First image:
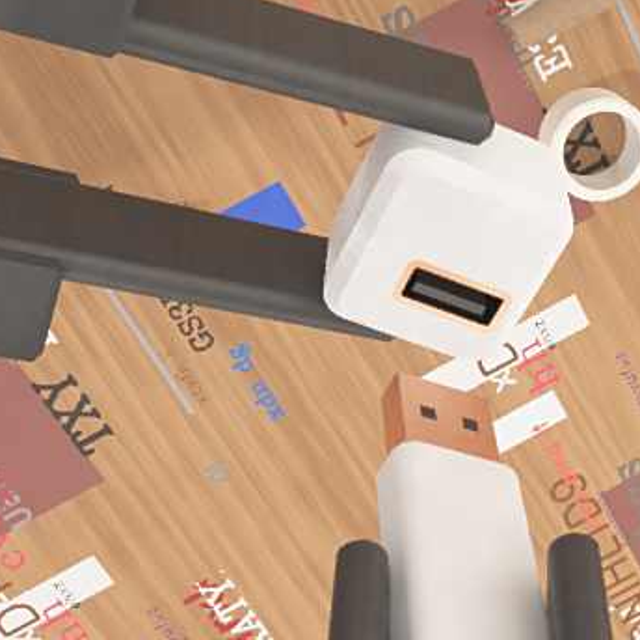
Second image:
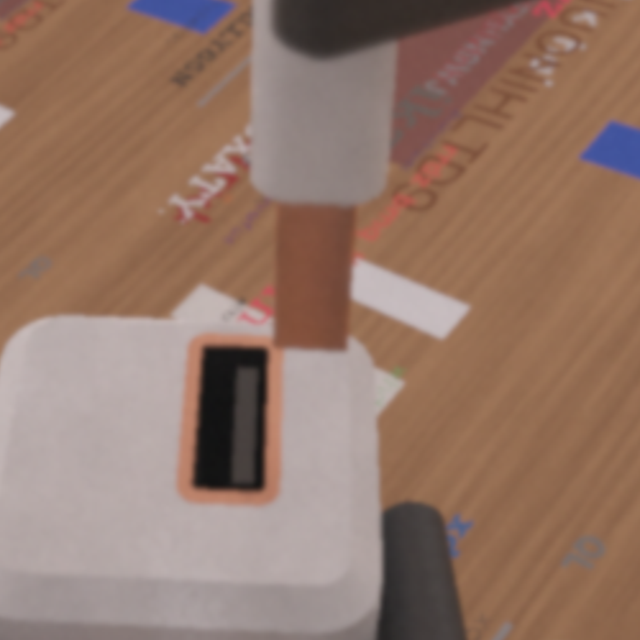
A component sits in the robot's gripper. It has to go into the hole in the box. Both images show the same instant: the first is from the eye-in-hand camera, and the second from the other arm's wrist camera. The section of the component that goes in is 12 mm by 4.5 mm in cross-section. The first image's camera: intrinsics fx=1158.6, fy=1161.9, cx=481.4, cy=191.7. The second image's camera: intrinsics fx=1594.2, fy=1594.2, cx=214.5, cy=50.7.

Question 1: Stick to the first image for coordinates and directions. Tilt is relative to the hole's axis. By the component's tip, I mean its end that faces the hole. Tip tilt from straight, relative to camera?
2° toward the camera.

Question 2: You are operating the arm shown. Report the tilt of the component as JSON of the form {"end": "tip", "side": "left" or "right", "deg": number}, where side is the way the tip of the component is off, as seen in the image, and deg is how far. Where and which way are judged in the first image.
{"end": "tip", "side": "left", "deg": 5}

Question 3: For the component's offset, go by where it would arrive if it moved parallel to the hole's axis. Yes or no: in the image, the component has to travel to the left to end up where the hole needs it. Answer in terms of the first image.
No

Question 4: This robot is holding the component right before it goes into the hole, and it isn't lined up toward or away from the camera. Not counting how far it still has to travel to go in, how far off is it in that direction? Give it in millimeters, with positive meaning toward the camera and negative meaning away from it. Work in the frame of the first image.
-4.2 mm

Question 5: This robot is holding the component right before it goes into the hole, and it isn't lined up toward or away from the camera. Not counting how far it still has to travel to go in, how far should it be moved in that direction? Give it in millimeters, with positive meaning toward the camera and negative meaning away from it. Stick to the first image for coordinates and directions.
+4.2 mm

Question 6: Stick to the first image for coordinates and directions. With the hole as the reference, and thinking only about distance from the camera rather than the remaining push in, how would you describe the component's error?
Further from the camera than the target
